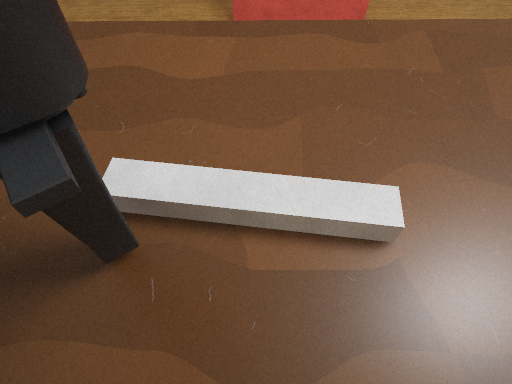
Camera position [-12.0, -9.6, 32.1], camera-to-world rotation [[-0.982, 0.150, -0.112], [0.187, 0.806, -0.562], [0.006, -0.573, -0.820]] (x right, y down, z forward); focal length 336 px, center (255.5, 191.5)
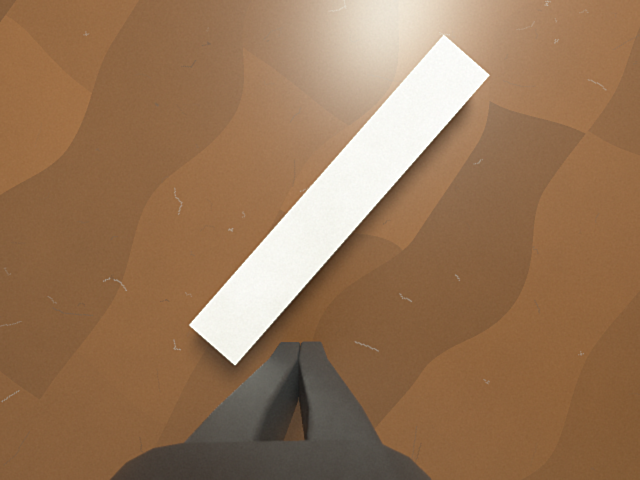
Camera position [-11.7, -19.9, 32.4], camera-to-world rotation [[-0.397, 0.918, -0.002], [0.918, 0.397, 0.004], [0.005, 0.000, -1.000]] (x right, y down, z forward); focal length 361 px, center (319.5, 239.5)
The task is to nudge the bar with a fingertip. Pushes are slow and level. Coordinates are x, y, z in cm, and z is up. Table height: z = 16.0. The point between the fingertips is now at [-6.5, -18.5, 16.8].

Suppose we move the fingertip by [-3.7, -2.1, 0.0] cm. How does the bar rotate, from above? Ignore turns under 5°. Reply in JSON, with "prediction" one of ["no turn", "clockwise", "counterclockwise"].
{"prediction": "clockwise"}
